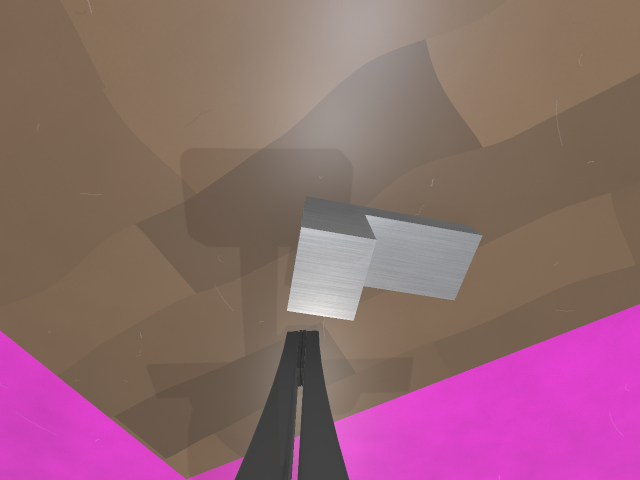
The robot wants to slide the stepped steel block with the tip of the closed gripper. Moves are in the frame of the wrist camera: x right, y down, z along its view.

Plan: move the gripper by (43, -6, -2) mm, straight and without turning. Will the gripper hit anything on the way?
No
